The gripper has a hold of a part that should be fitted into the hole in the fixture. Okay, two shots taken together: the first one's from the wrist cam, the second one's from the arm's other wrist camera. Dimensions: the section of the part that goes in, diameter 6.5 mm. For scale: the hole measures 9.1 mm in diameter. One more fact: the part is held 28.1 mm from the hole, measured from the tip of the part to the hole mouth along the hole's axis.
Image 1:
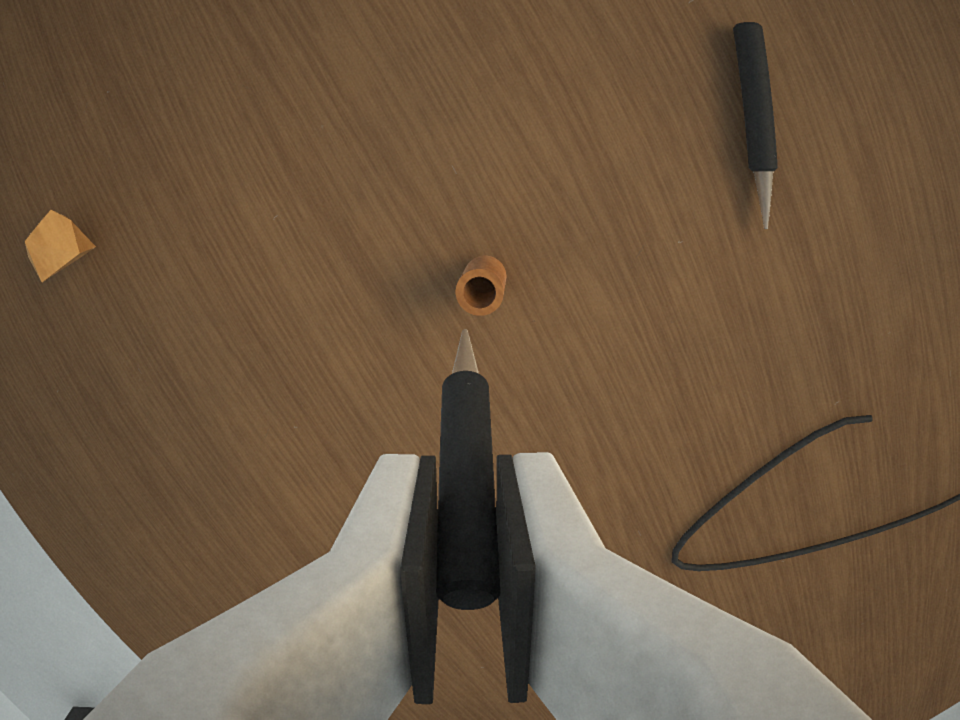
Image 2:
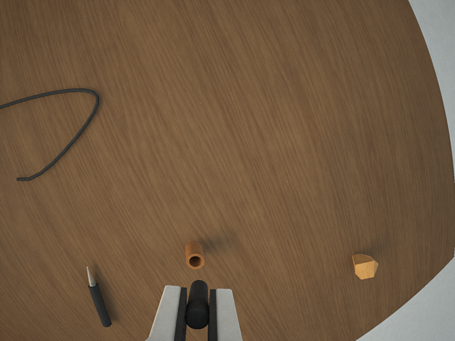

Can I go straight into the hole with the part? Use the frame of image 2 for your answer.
No. Tilt the part's back end 3° to the right and 19° further from the camera, pivoting on its tip. Move the part 1.4 mm to the left and 2.1 mm further from the camera. Then push it straight in.
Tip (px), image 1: [465, 331]
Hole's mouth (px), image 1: [479, 292]
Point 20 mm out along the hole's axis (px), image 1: [472, 312]
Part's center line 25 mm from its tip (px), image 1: [465, 408]
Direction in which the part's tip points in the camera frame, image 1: [-0.03, -0.63, 0.77]
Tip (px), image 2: [199, 279]
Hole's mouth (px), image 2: [195, 261]
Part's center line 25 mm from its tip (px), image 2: [199, 290]
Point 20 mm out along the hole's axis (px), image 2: [197, 275]
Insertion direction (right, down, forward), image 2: [-0.18, -0.15, 0.97]
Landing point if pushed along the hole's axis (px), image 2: [196, 258]
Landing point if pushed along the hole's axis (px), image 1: [475, 300]
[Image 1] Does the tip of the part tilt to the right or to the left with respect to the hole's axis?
Left
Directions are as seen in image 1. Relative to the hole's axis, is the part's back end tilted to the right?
Yes
